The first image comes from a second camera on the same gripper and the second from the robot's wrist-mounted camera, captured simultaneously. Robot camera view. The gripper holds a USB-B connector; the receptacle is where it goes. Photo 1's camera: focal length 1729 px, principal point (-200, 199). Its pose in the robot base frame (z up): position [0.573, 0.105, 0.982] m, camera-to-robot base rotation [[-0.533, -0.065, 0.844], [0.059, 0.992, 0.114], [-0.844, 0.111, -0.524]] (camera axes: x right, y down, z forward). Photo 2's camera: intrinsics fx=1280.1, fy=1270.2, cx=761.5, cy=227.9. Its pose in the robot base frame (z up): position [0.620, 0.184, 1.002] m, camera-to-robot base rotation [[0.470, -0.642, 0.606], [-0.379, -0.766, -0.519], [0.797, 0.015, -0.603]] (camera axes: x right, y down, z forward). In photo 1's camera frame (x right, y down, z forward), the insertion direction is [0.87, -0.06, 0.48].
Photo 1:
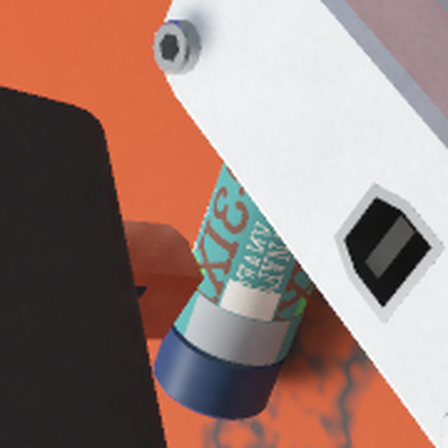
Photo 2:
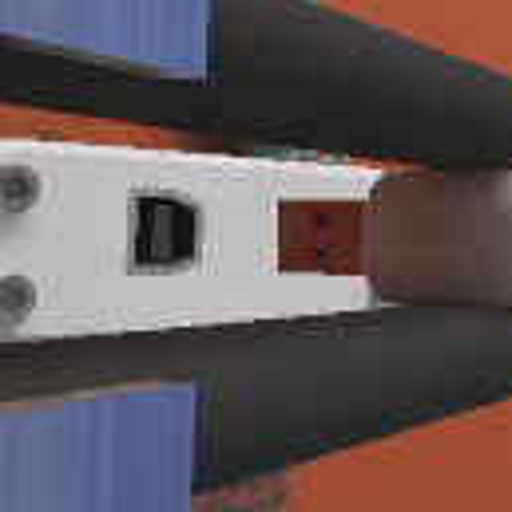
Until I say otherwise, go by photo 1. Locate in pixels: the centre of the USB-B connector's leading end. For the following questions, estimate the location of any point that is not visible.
(172, 277)

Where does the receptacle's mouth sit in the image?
(383, 247)

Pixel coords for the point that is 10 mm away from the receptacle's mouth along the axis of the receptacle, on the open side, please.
(304, 255)

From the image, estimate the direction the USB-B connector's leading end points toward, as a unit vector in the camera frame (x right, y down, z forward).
[0.94, 0.09, 0.33]

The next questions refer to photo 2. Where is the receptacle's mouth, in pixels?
(166, 232)

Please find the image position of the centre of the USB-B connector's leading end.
(299, 237)

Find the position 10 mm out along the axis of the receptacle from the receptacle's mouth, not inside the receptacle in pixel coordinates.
(216, 233)

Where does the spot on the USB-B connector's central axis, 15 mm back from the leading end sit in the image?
(416, 237)

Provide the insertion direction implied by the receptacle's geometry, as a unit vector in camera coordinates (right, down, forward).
[-0.84, -0.02, 0.54]

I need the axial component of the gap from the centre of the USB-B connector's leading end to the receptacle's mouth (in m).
0.0263

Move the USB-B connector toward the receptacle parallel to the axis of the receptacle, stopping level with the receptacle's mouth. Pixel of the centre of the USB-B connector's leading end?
(158, 232)

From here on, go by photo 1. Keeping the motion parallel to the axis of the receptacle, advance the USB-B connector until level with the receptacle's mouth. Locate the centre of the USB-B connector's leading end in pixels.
(390, 255)

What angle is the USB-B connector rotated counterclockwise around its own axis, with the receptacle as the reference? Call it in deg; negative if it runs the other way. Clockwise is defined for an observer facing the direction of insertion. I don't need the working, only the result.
0

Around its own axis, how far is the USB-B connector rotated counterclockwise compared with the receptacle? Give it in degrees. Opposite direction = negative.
0

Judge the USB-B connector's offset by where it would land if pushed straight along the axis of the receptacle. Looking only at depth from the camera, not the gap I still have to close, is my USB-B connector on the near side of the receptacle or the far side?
It's on the near side.

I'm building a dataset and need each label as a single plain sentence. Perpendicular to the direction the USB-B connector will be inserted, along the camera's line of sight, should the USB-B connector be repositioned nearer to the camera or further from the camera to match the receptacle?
It should be repositioned further from the camera.

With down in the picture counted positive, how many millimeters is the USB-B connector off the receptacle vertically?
0.8 mm

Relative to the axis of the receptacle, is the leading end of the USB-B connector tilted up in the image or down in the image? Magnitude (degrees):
9° down

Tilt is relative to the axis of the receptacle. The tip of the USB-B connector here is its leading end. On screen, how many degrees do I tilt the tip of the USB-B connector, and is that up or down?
9°, up

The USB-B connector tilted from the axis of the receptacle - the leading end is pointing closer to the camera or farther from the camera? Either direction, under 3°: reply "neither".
closer

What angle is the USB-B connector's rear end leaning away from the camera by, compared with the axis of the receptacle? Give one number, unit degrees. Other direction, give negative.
9

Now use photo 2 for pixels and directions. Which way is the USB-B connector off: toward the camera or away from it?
Toward the camera, 1.0 mm.

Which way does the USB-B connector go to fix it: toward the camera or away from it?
Away from the camera, 1.0 mm.
